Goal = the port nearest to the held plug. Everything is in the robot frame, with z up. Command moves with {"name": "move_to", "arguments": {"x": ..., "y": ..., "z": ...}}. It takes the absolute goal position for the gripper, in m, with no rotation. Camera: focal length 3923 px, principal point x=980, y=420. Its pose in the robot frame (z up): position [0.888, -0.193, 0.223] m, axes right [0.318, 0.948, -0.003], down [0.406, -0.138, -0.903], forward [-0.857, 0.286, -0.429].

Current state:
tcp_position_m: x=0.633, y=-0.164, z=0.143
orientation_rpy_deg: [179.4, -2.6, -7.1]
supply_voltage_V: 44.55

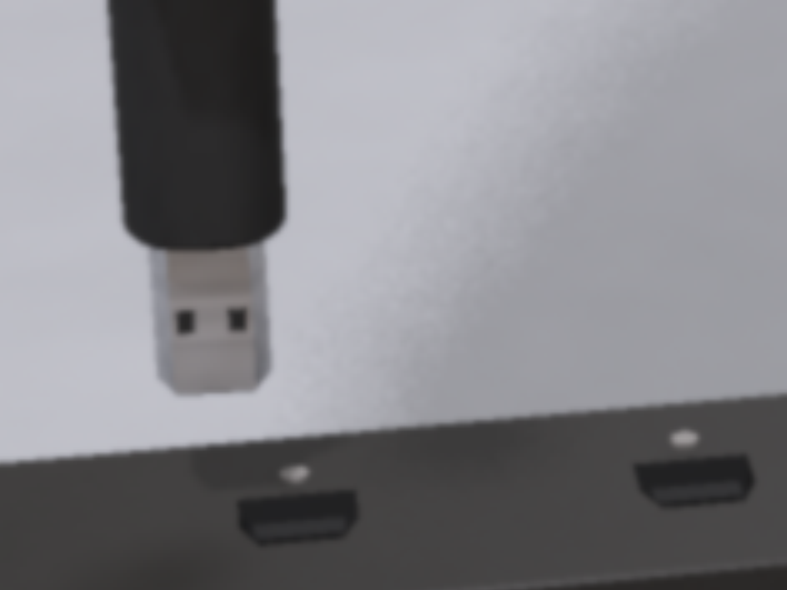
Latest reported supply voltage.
44.55 V

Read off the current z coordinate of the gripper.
0.143 m

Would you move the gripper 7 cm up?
{"name": "move_to", "arguments": {"x": 0.633, "y": -0.164, "z": 0.213}}
